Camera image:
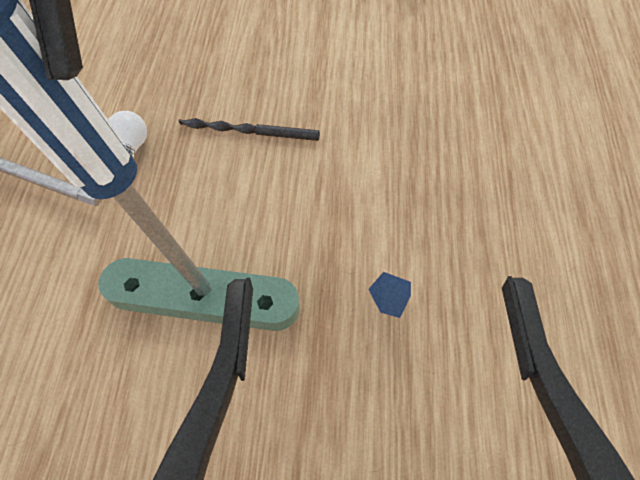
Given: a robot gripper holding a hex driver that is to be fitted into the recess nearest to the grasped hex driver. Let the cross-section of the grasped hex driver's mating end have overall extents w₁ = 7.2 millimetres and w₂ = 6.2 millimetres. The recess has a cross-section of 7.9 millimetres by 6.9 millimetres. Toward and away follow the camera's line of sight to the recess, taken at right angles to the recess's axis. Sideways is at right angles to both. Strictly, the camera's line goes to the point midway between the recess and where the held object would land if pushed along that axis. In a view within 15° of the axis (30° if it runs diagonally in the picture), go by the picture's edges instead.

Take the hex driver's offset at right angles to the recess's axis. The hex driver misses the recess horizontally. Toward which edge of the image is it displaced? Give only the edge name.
right
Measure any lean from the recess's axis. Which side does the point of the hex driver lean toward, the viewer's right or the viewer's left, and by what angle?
The viewer's right, 5°
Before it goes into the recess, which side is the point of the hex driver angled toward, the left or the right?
It's angled toward the right.
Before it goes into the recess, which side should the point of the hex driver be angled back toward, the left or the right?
It should be angled back toward the left.
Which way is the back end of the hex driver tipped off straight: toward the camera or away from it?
The back end is tipped away from the camera.
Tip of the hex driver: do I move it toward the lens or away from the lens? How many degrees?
Away from the lens, 5°
